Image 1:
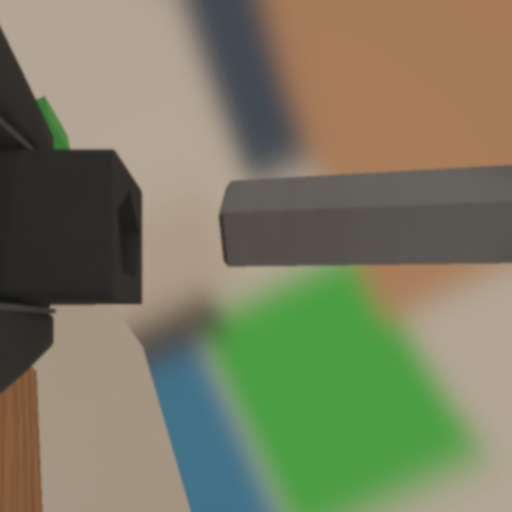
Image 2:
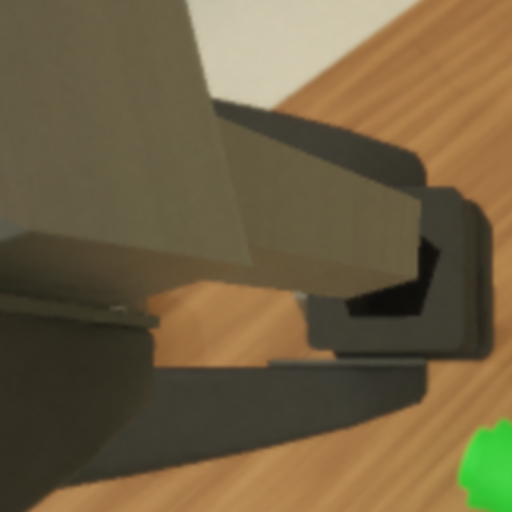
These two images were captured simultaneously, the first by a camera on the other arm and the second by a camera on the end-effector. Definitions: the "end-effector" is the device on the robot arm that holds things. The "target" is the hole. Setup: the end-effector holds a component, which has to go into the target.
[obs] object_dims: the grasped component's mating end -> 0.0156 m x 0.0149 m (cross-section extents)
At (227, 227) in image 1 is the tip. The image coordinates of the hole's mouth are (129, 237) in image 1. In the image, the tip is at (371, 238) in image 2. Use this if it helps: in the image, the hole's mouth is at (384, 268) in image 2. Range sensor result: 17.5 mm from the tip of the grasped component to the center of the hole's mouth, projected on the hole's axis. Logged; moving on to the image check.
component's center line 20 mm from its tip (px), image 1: (339, 224)
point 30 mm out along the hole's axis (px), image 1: (296, 236)
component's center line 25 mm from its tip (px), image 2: (274, 211)
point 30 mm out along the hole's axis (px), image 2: (334, 241)
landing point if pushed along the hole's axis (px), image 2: (396, 254)
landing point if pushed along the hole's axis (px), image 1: (131, 228)
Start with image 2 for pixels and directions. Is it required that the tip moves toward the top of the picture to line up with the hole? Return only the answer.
no
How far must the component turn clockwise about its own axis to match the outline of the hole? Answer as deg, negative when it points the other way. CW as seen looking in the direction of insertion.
14
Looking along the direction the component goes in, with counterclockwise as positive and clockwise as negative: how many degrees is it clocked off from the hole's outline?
14°
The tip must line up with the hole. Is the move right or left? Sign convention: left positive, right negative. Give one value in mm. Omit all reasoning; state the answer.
1.7
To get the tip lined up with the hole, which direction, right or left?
left
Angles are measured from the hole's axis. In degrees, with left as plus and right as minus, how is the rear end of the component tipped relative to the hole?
+12°
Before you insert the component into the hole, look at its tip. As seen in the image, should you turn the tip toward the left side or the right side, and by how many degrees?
The left side, 12 degrees
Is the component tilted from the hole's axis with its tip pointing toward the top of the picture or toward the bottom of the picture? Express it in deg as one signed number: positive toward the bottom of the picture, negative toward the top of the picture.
-1
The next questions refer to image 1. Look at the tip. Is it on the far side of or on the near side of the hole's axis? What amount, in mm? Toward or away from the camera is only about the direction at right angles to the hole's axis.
far side, 2.1 mm
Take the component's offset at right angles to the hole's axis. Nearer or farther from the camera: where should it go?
nearer
